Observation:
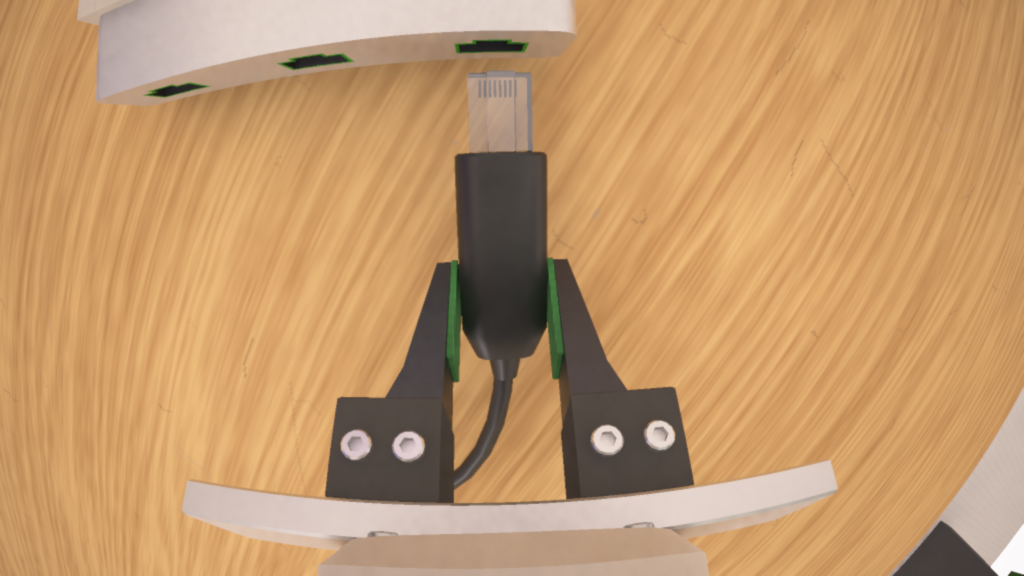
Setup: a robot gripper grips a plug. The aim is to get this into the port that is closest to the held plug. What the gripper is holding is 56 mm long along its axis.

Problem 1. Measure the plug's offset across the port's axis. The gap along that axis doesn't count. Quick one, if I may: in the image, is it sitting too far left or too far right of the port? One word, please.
right

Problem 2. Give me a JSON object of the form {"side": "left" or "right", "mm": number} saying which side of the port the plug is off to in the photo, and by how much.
{"side": "right", "mm": 1}

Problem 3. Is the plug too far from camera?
No

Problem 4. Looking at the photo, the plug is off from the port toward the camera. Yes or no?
Yes
